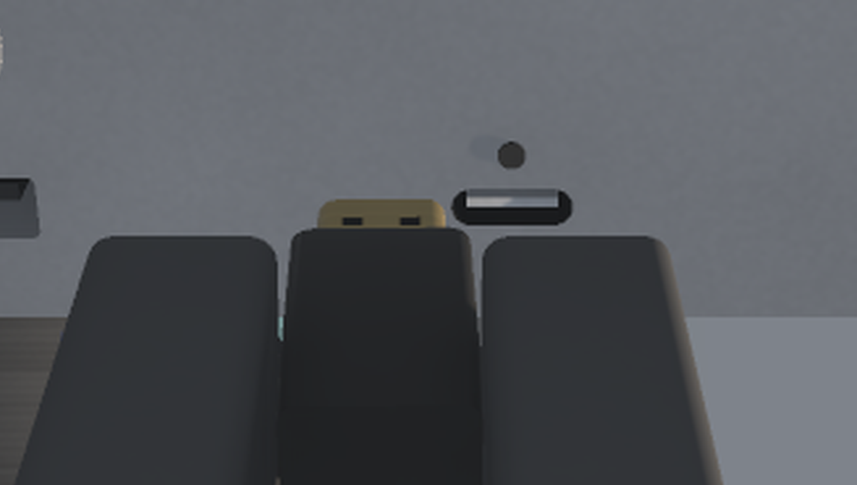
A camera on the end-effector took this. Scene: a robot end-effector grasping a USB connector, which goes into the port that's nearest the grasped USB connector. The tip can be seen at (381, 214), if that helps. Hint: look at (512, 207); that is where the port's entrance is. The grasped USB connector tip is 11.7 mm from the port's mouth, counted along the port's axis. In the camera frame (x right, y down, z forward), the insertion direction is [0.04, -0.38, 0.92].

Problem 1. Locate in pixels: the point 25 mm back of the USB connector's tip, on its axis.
(380, 432)
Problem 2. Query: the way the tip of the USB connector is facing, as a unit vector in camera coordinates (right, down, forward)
[-0.02, -0.35, 0.94]
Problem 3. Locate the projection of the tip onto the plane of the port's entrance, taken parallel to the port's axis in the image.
(391, 133)
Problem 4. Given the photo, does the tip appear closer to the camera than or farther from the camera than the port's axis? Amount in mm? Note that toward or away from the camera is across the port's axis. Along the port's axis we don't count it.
closer, 5.4 mm
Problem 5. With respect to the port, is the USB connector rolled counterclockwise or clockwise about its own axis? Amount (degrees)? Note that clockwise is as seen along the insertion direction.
clockwise, 1°
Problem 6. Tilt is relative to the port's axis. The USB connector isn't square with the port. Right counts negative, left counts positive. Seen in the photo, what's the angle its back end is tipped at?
-3°
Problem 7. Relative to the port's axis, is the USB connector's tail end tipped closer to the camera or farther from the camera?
closer
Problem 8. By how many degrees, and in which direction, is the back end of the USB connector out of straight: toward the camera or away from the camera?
2°, toward the camera
